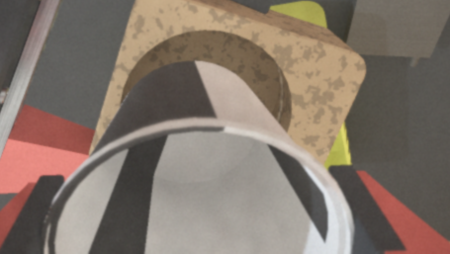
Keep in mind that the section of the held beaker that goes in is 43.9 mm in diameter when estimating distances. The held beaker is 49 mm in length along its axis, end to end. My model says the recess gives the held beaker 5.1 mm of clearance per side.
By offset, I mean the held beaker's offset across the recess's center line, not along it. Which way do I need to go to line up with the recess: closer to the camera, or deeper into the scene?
Closer to the camera.
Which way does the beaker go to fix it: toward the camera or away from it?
Toward the camera, 2.7 mm.
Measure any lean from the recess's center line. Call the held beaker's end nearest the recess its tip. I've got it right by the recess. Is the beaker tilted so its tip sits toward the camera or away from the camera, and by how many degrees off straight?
Tip toward the camera, 4.3°
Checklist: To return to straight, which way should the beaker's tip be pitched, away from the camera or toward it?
The tip should be pitched 4.3° away from the camera.
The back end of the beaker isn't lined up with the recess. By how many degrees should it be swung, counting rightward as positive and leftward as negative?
-1.6°
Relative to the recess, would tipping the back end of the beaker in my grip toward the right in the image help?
No
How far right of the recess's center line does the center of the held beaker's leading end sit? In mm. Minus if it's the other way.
-5.2
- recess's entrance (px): (206, 112)
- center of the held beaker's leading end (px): (190, 125)
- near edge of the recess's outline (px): (202, 30)
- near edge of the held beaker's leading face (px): (186, 60)
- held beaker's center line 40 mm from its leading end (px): (197, 225)
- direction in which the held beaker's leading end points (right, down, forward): [-0.04, -0.33, 0.94]
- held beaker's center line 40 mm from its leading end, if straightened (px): (191, 214)
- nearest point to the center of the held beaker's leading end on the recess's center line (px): (206, 116)
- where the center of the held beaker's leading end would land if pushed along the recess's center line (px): (190, 121)
